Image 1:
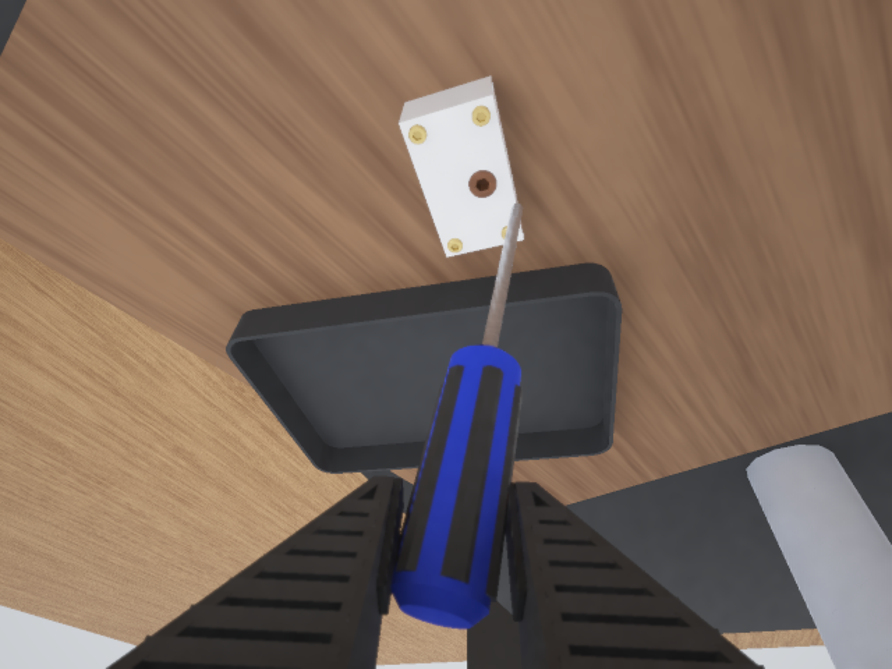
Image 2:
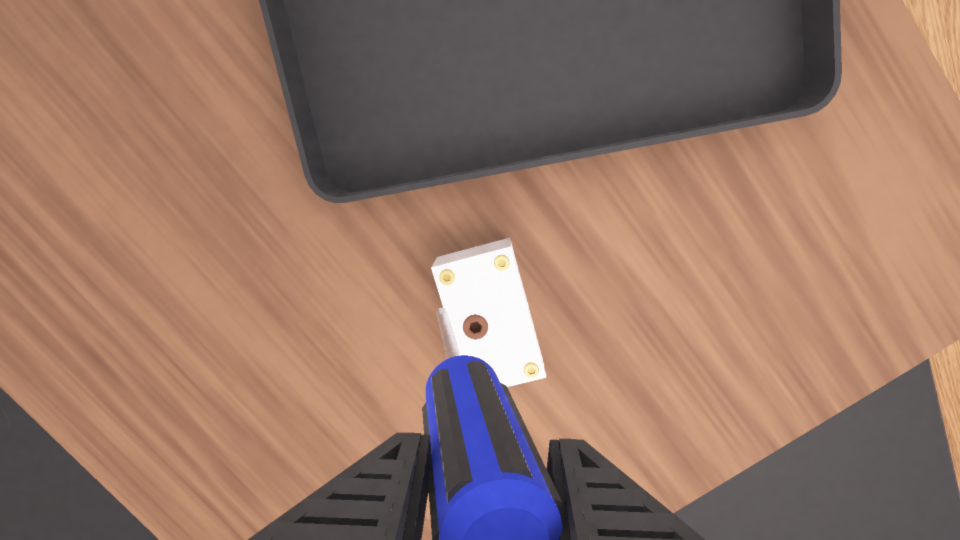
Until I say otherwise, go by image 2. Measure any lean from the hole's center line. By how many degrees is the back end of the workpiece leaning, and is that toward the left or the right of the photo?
9°, toward the right.

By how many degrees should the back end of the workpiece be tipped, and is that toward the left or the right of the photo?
9°, toward the left.

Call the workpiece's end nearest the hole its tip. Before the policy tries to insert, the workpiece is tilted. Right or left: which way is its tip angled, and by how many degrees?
Left, 9 degrees

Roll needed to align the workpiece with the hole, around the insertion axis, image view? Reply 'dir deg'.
ccw 11

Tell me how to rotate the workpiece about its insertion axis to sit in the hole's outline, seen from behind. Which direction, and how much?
Counterclockwise, 11 degrees

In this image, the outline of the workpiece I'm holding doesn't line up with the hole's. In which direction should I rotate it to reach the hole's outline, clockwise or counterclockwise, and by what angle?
Counterclockwise, 11°.

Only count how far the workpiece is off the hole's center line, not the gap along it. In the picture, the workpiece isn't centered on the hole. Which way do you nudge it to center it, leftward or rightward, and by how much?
Rightward, 16 mm

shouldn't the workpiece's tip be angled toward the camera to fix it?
yes

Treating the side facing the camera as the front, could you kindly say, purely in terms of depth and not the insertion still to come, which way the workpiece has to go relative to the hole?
Toward the back
